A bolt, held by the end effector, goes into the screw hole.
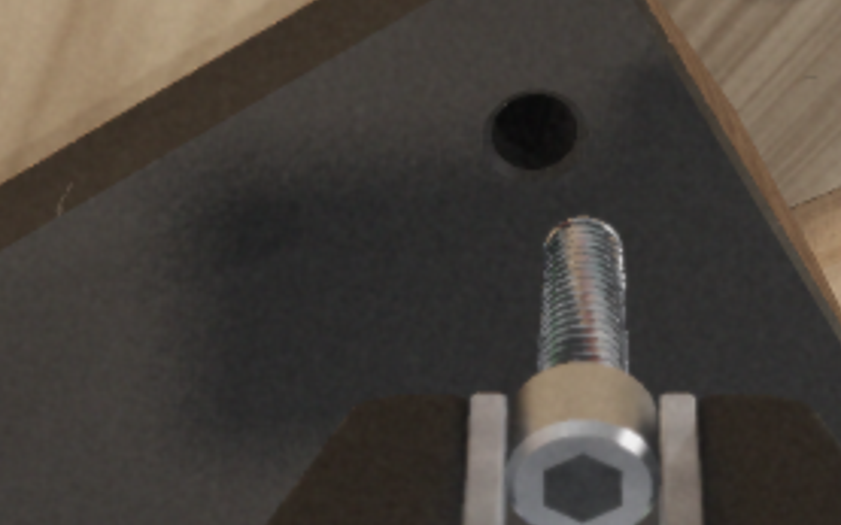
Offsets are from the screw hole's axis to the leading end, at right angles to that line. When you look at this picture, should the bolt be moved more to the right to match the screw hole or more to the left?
left

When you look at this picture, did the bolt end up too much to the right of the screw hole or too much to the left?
right

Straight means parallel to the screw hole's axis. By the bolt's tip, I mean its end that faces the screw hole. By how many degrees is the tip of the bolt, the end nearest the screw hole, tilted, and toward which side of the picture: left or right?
7° to the right

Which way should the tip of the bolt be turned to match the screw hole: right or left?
Left

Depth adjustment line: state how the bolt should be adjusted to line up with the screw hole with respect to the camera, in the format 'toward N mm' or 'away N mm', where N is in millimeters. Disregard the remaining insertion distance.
away 1.7 mm

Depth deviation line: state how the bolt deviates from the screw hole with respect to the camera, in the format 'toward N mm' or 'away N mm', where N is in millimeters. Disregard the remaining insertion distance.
toward 1.7 mm

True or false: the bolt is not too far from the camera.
True
